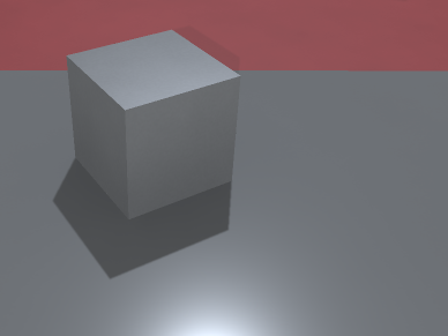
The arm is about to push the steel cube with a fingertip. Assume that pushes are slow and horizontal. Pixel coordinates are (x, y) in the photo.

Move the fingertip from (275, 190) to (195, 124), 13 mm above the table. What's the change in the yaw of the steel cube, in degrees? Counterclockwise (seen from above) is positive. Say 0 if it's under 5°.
41
